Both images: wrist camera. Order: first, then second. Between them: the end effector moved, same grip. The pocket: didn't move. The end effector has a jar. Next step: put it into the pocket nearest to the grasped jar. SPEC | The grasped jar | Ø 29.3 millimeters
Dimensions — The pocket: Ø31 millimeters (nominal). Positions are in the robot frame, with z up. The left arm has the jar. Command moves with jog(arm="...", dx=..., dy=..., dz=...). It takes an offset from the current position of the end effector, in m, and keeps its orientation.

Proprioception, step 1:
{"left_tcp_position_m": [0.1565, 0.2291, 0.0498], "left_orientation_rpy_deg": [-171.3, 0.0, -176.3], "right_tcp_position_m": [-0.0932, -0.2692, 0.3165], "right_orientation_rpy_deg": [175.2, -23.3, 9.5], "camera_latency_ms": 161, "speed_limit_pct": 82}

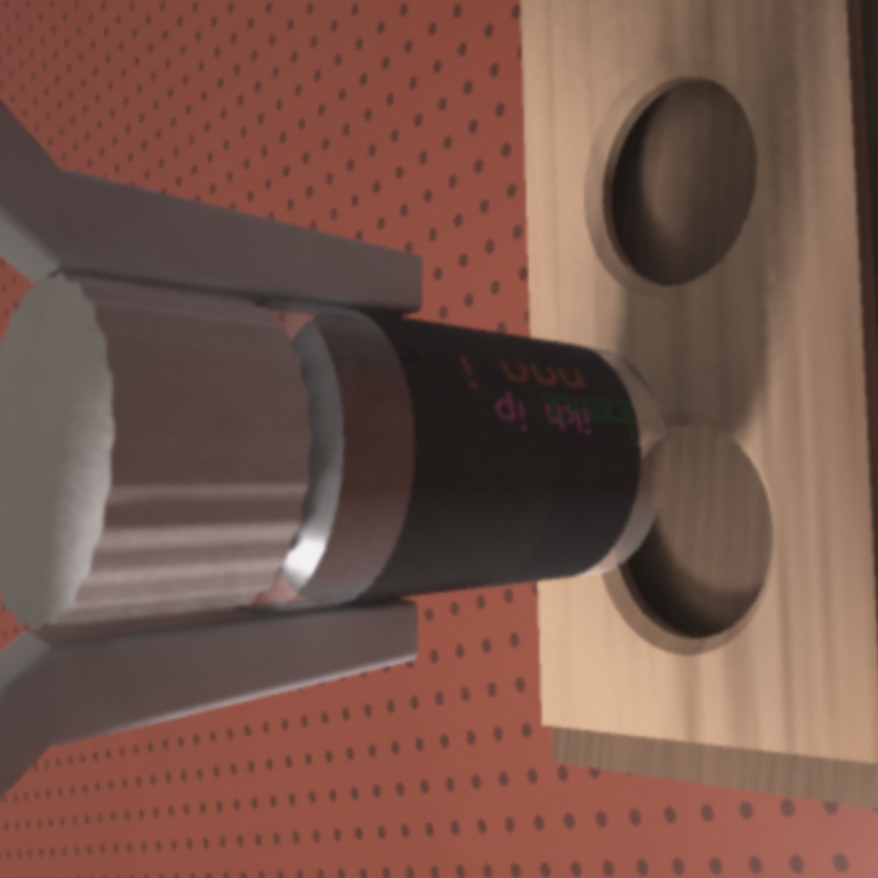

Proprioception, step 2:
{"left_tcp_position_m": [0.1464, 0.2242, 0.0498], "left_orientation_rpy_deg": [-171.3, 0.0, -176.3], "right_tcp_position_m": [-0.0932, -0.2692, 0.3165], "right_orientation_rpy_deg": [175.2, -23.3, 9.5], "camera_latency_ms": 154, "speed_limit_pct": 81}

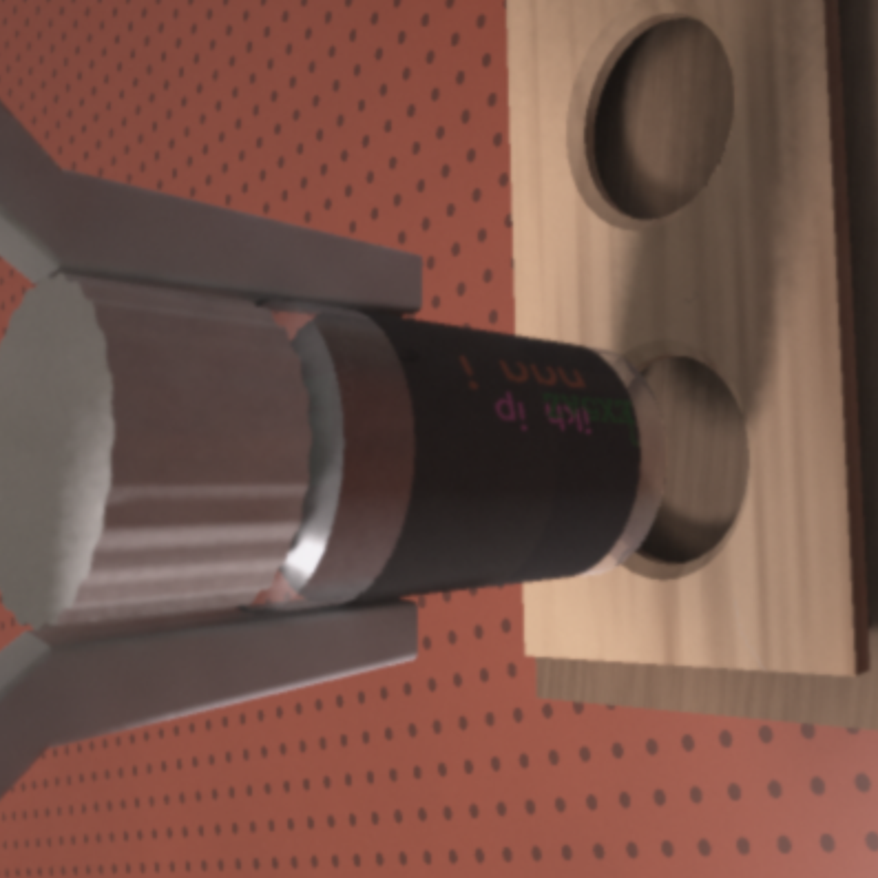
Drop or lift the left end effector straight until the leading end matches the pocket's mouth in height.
jog(arm="left", dx=0.0000, dy=0.0000, dz=-0.0124)
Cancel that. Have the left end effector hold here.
jog(arm="left", dx=0.0000, dy=0.0000, dz=0.0000)
